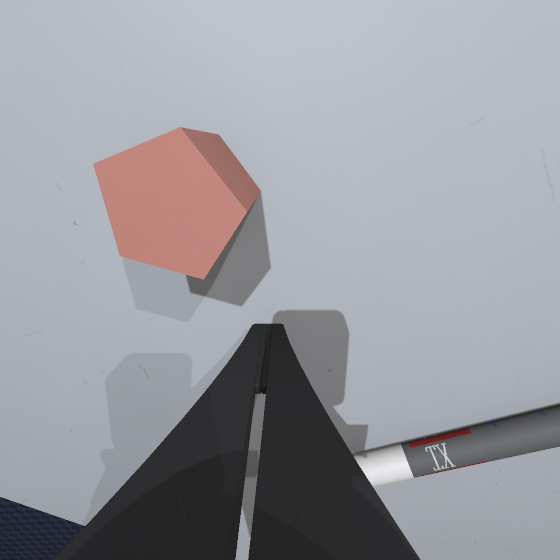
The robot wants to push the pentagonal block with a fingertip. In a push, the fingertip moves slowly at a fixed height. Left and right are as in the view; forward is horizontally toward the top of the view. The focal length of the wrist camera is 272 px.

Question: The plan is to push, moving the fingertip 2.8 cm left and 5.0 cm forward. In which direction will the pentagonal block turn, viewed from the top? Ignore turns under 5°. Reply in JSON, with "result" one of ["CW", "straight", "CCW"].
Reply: {"result": "CW"}
